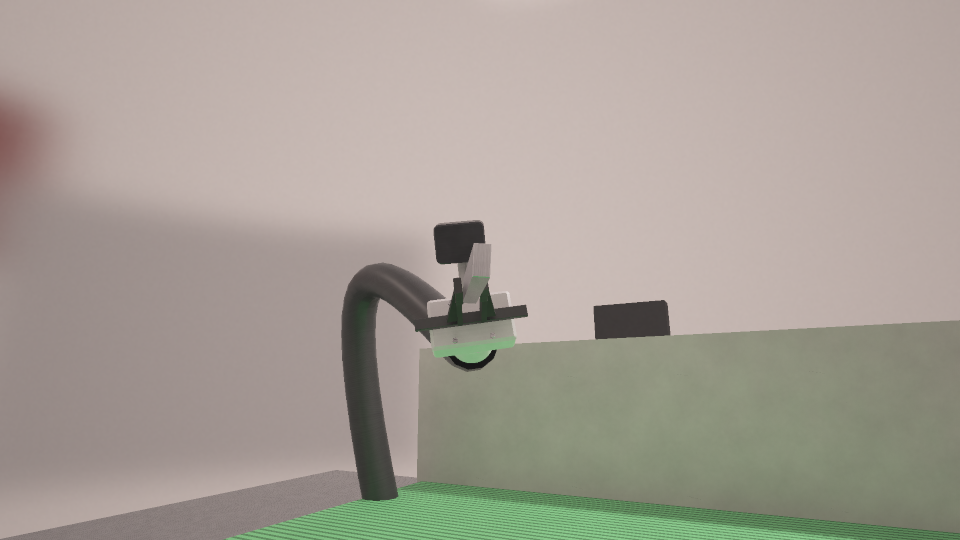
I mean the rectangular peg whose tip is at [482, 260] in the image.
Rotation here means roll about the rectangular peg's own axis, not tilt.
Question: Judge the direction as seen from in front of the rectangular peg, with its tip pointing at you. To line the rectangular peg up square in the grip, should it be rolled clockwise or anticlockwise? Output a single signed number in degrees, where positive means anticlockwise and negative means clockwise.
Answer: 11
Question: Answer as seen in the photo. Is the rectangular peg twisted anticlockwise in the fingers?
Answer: No
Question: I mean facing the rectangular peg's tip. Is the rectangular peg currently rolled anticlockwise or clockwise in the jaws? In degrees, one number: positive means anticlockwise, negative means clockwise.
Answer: -11
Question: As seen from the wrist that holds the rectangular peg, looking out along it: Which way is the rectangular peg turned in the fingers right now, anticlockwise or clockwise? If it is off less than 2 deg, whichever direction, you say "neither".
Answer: Anticlockwise
